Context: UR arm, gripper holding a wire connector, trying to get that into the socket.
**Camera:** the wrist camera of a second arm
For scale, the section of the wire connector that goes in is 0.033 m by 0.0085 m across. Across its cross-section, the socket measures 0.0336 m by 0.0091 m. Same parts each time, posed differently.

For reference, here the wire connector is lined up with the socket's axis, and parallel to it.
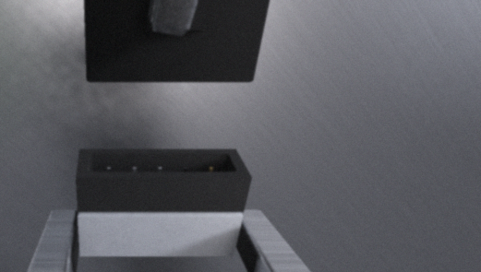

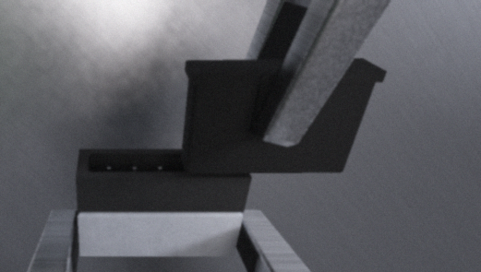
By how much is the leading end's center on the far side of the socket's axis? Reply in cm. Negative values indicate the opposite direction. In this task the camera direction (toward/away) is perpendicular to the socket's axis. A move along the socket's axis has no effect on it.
-0.02
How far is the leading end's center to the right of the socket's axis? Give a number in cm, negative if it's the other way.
2.14
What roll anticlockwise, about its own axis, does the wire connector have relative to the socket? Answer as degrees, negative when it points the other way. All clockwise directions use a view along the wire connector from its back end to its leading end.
-1
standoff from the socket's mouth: 0.25 cm

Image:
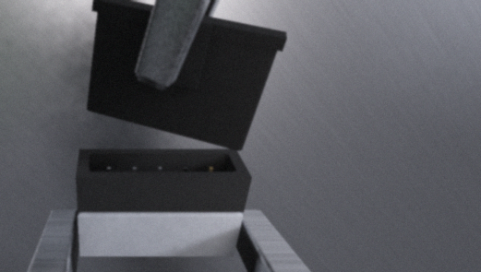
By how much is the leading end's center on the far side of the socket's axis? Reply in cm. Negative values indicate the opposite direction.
-0.34
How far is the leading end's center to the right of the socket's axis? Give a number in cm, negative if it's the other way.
0.03
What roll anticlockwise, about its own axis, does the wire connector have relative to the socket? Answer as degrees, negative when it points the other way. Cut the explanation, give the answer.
-20
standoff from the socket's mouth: 1.08 cm

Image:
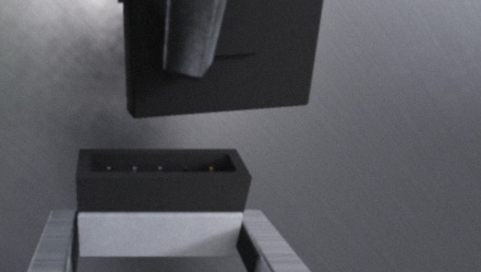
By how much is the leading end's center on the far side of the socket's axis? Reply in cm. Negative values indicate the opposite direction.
-0.74
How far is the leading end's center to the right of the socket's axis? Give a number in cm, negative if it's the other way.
0.99
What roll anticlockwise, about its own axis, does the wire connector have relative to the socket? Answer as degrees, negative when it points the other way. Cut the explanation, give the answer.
6
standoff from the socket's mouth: 1.64 cm

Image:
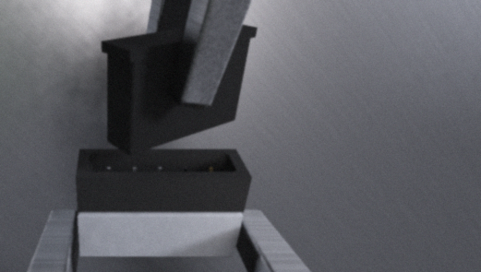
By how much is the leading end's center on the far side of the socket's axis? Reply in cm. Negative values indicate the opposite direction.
0.45
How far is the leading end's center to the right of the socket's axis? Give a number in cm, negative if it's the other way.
0.25
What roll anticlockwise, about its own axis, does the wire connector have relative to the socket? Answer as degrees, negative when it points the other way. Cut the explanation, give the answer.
35
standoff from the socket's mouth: 0.60 cm

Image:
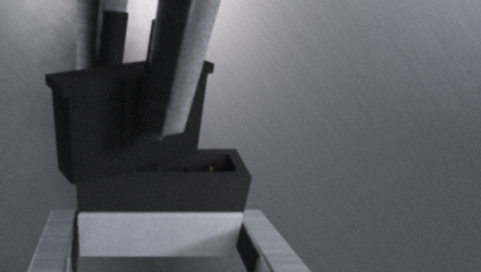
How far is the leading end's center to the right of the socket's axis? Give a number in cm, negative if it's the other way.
-0.71
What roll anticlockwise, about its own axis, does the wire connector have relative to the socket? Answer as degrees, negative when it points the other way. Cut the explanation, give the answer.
27
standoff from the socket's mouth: 0.02 cm

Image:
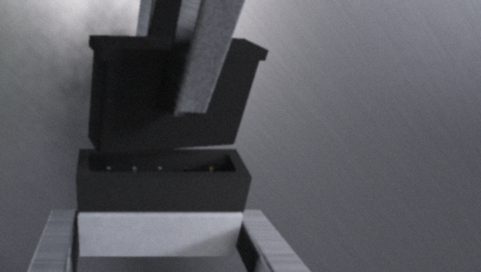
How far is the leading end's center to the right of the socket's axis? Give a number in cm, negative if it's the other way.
0.00
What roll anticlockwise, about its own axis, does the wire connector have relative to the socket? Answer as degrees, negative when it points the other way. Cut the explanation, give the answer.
18
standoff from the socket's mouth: 0.54 cm

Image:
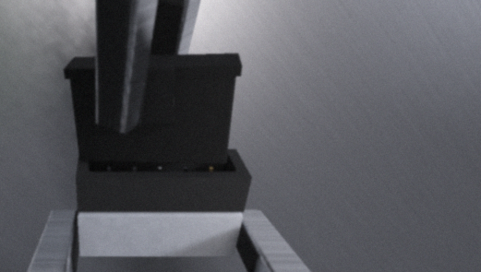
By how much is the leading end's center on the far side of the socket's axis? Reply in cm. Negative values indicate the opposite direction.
0.05
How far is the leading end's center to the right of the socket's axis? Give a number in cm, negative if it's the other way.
-0.21
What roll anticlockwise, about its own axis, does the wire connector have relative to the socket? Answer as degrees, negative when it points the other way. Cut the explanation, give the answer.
-10
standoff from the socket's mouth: 0.17 cm
